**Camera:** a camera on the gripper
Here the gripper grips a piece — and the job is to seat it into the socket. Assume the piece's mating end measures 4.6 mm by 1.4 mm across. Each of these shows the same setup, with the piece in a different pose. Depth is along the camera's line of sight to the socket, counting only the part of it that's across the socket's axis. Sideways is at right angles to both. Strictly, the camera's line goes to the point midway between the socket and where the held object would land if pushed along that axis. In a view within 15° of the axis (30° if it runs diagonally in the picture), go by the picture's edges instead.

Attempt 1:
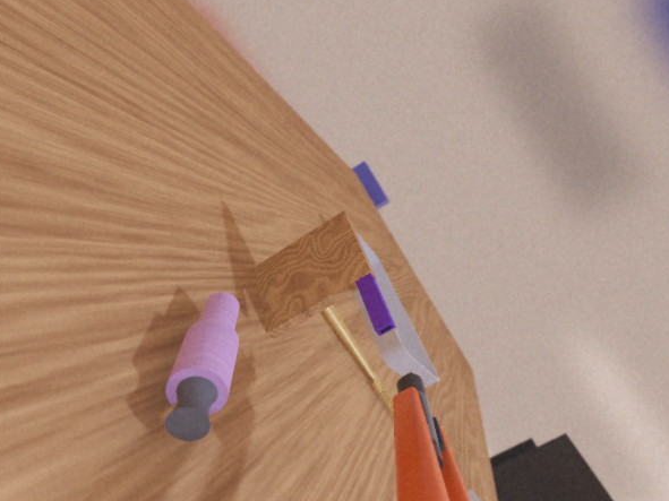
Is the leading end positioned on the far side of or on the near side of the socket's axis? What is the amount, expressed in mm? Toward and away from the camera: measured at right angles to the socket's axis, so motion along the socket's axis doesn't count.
3.0 mm to the far side
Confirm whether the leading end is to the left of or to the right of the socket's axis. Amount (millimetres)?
1.1 mm right
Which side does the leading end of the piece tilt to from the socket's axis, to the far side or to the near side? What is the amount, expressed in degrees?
32° to the far side
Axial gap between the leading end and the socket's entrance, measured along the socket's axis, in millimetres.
22.8 mm

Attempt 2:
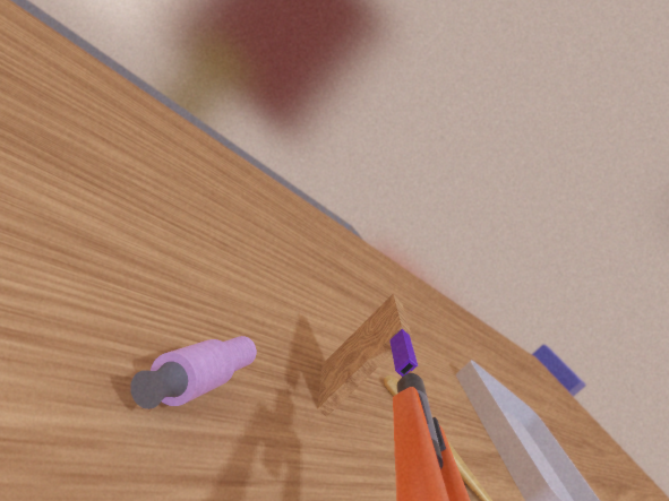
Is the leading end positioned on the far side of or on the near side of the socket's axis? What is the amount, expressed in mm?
0.1 mm to the far side
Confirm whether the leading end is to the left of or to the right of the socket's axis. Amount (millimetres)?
0.2 mm left
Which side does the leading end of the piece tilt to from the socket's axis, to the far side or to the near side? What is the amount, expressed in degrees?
0°
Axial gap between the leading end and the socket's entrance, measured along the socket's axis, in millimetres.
5.1 mm

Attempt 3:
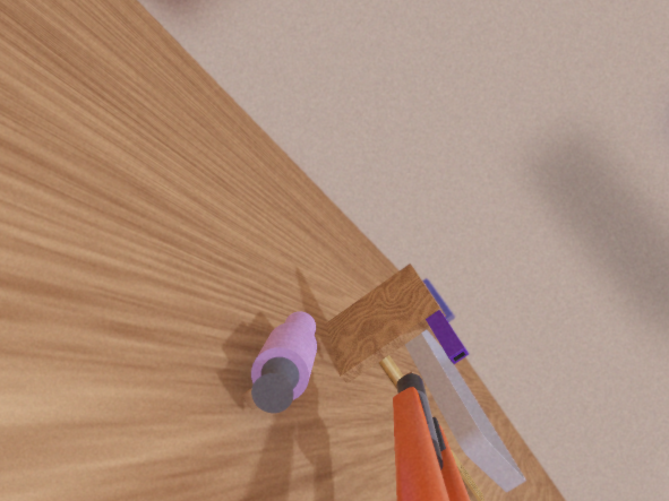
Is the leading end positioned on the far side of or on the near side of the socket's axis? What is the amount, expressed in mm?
13.7 mm to the near side
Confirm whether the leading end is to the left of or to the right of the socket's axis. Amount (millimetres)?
22.7 mm left
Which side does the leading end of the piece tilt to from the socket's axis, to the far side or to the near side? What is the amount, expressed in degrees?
15° to the far side
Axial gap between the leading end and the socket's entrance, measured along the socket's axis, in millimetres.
10.3 mm

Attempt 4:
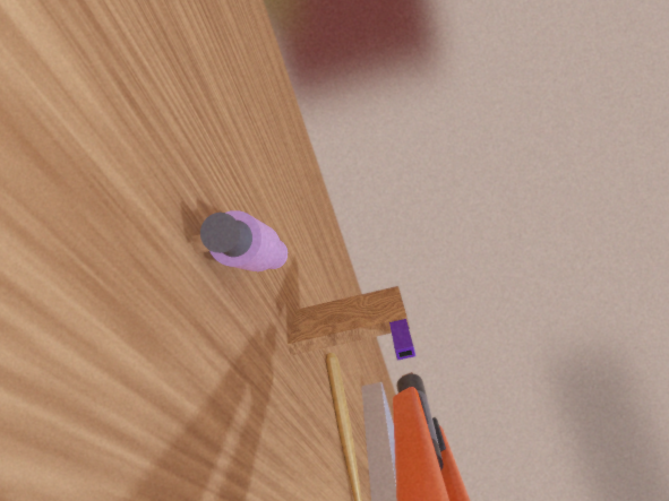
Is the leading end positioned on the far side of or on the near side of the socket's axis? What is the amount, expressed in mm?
3.8 mm to the far side
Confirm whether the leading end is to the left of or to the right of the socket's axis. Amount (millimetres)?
1.0 mm left
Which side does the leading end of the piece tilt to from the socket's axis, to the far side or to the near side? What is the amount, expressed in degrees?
0°
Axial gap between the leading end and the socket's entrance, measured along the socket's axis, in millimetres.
11.6 mm

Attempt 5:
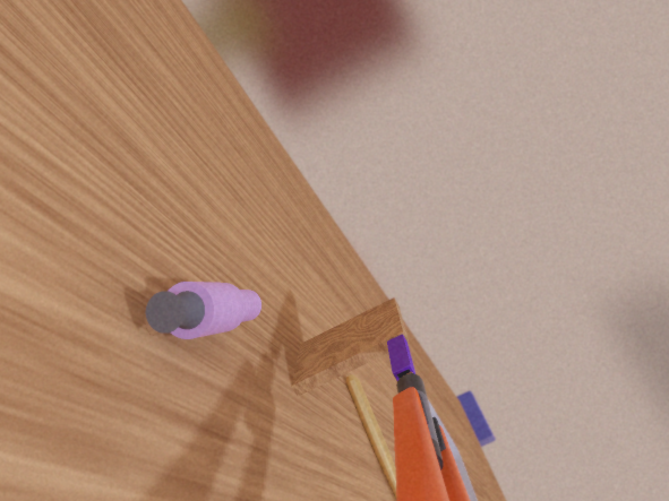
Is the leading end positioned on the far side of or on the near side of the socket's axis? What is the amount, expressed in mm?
0.0 mm
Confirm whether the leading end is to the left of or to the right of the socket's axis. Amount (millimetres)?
1.4 mm right
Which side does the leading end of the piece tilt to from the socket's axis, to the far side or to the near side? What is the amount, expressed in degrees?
0°
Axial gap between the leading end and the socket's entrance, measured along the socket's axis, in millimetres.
1.4 mm

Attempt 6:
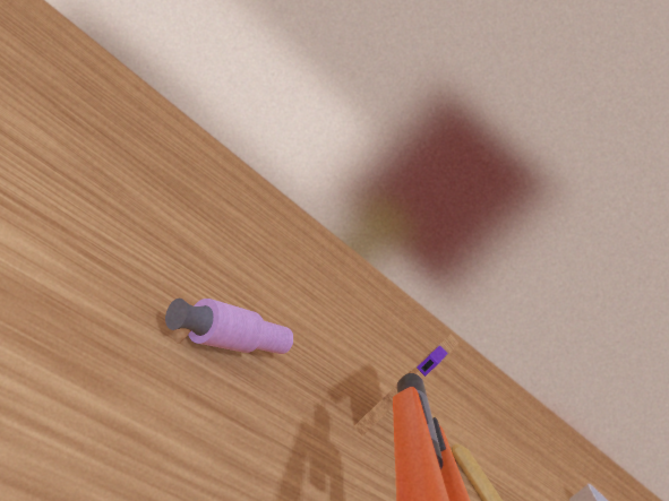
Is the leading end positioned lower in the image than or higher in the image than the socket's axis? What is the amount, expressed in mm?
3.1 mm lower
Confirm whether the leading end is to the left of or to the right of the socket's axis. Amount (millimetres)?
7.0 mm left
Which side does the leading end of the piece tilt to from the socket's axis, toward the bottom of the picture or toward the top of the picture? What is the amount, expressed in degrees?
18° up
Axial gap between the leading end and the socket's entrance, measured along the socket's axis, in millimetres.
Hard to tell from nearly end-on: probably 0 to 9 mm. A side view would settle it.

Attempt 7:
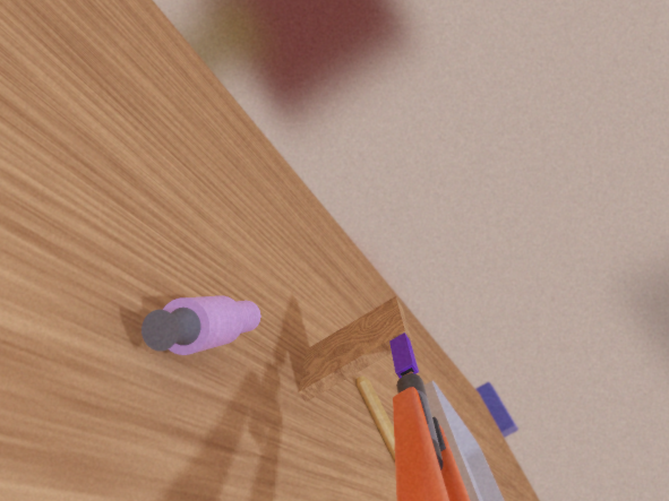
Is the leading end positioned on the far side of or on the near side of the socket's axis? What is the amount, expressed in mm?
0.0 mm
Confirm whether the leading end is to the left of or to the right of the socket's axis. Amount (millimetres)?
0.0 mm
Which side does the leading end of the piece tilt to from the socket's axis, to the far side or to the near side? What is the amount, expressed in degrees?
0°
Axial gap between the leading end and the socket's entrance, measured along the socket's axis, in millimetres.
1.9 mm

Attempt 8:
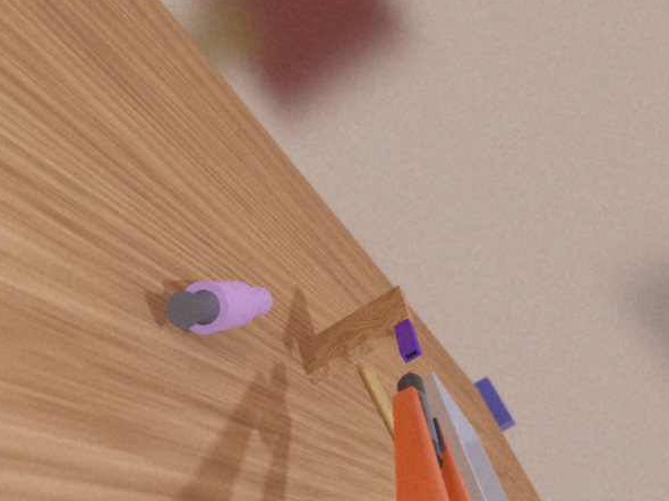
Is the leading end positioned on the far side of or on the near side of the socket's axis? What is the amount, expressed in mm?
1.2 mm to the far side
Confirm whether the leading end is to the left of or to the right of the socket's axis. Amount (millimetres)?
3.6 mm left
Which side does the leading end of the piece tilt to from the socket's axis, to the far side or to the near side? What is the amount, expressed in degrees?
0°
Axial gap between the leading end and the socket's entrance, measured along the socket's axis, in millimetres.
14.1 mm
